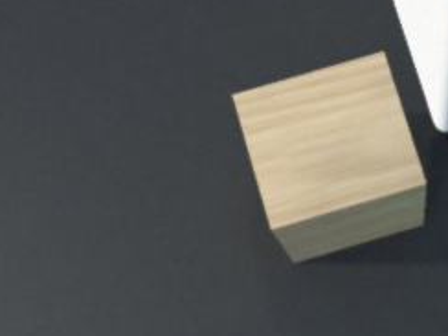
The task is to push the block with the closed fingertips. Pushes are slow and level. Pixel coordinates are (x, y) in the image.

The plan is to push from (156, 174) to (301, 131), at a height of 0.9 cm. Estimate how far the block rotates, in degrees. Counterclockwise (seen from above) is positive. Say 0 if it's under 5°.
-18

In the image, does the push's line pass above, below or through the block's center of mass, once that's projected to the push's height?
Above it

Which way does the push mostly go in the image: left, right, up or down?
right
